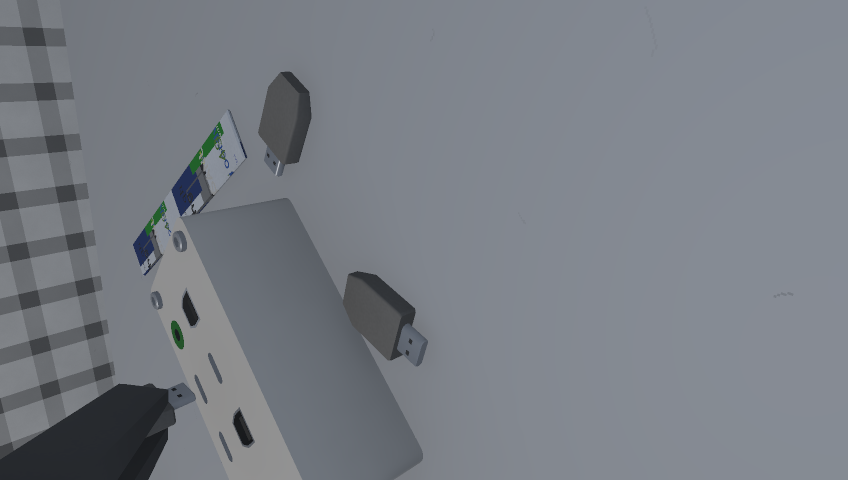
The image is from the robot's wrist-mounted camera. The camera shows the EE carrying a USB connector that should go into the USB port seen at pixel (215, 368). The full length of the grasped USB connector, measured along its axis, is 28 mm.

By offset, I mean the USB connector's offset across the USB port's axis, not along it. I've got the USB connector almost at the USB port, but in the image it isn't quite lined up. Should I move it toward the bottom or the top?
top
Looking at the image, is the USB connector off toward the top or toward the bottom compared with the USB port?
It's off toward the bottom of the image.
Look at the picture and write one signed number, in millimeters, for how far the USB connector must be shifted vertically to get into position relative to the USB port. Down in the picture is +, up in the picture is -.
-3.3 mm
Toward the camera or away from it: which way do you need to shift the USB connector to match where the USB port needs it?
Toward
